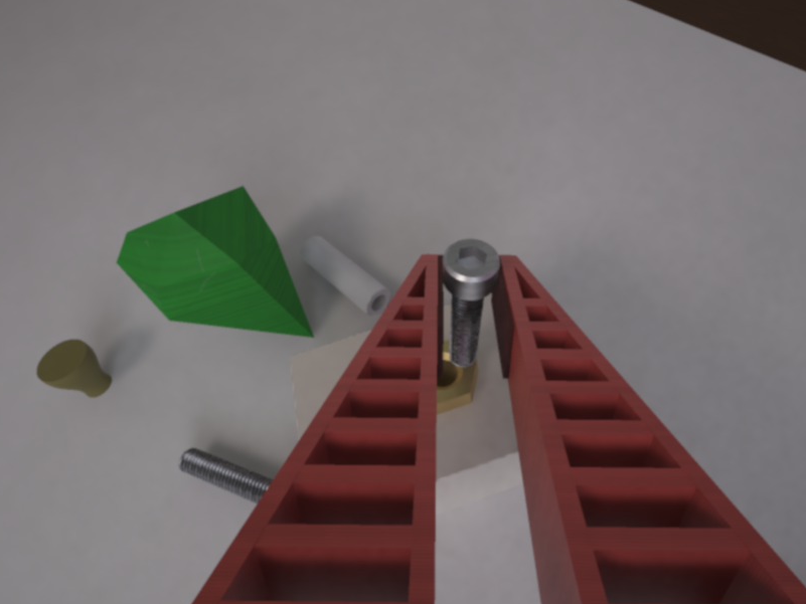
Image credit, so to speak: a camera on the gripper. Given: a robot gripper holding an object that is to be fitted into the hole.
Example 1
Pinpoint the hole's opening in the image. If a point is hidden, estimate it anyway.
[442, 370]
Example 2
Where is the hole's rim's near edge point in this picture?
[445, 384]
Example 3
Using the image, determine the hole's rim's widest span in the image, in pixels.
30
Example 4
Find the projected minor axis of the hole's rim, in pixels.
27
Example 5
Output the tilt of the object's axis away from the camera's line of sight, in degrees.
29
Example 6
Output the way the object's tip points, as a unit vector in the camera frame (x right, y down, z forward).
[-0.01, 0.63, 0.78]
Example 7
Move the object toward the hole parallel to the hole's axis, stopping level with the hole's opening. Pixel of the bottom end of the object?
[463, 358]
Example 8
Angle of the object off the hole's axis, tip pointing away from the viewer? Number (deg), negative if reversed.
2
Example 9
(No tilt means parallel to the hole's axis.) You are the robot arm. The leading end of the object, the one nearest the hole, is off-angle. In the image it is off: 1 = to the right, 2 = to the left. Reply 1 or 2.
2
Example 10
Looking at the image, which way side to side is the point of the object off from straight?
Left
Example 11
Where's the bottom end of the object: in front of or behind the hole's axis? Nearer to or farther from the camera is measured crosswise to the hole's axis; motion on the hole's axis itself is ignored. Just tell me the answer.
behind
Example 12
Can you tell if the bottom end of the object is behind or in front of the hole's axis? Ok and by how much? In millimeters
2.8 mm behind
